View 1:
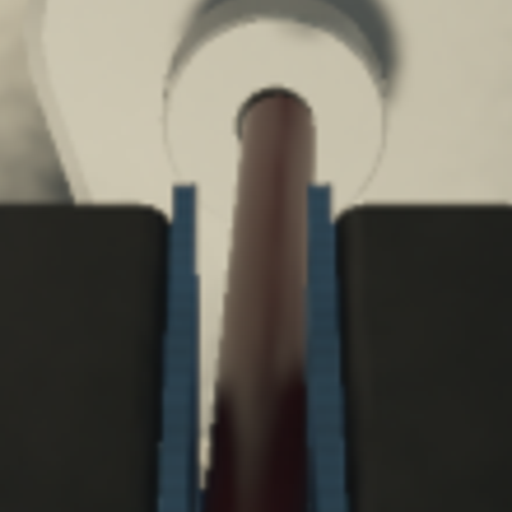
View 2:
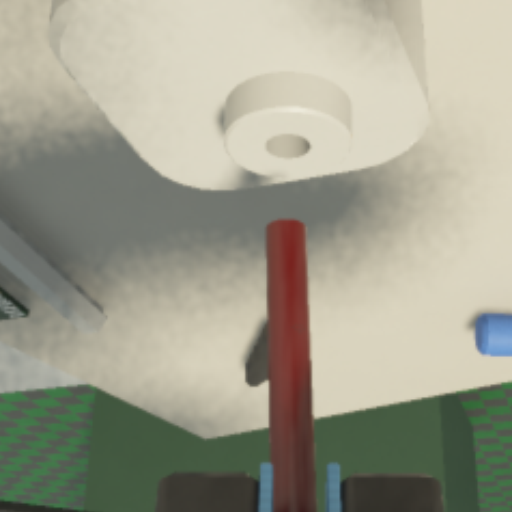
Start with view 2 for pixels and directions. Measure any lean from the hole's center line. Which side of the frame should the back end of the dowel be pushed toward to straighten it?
Left
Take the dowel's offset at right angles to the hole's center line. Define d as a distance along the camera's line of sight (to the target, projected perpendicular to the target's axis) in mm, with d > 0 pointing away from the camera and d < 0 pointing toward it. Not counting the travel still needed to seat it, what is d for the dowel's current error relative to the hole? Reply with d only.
3.0
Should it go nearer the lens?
Yes
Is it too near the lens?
No
